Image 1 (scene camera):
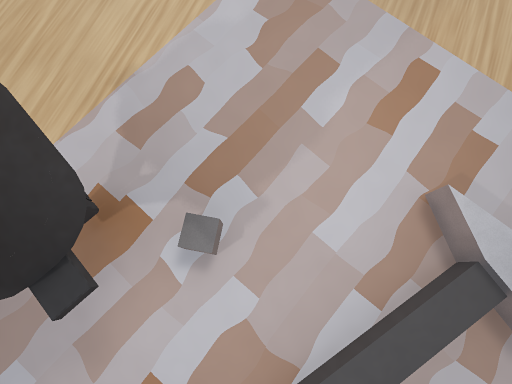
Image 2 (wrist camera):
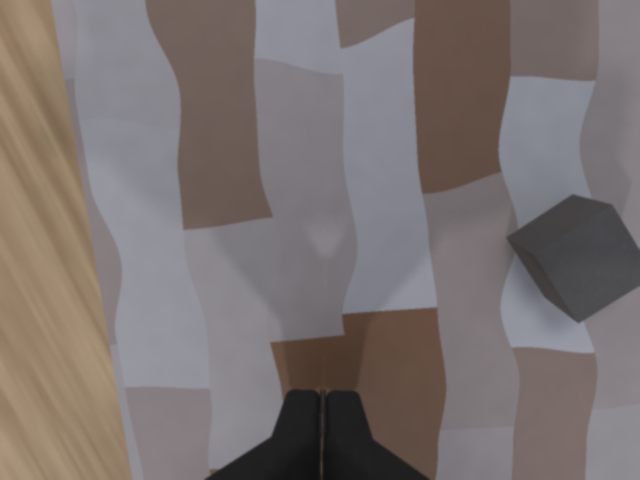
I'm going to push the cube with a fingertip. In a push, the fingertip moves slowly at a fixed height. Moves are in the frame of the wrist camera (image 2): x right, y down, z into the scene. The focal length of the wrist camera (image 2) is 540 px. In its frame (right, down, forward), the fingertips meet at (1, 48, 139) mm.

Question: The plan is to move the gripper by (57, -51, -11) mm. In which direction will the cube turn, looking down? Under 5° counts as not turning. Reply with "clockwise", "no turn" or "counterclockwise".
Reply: clockwise

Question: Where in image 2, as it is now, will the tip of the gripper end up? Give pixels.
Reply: (564, 228)
